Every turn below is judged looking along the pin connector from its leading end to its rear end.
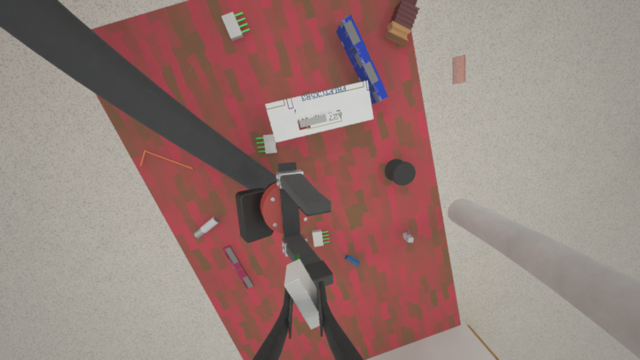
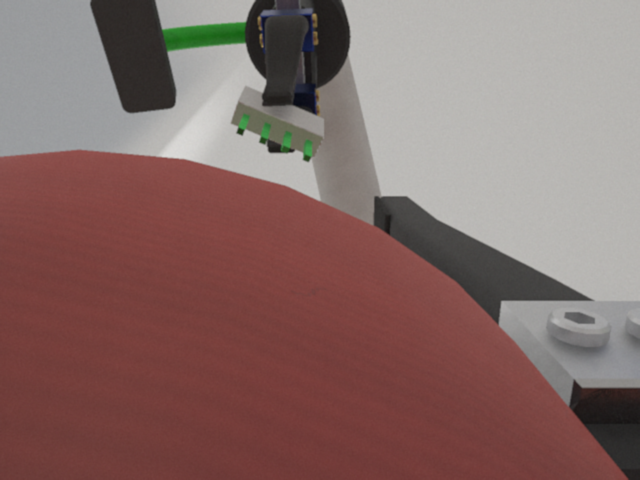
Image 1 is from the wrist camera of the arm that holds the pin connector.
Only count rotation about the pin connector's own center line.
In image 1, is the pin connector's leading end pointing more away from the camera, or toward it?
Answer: Away

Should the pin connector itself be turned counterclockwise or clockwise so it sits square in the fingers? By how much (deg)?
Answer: Counterclockwise, 26 deg
